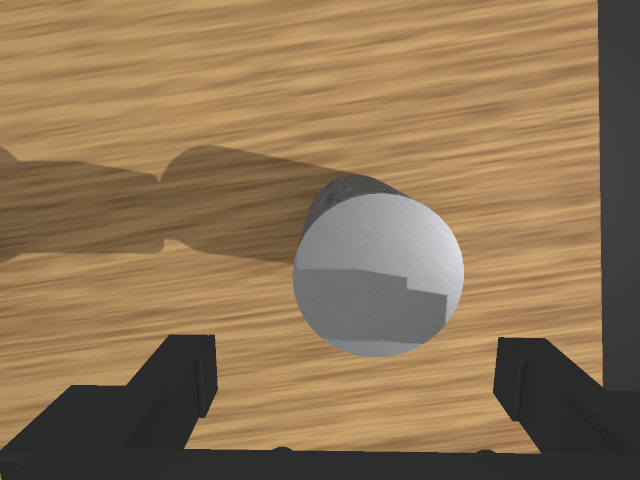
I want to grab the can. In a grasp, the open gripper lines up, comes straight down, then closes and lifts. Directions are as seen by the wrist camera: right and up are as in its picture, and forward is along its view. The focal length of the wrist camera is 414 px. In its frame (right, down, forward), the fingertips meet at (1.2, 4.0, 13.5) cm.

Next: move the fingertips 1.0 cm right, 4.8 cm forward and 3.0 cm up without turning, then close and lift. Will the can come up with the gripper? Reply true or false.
true

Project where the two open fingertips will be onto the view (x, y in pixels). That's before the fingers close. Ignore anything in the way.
(266, 263) and (471, 264)

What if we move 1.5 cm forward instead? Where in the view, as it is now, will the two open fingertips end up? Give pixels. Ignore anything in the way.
(227, 350) and (477, 352)
